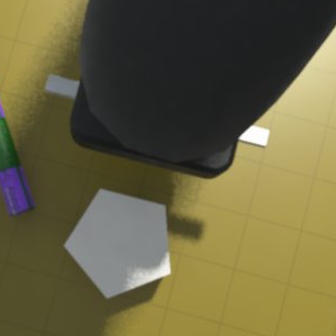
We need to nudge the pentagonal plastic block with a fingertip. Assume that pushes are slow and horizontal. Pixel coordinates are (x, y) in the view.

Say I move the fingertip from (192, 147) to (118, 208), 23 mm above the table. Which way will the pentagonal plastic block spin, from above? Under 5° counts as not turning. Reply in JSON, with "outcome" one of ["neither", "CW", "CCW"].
{"outcome": "CCW"}
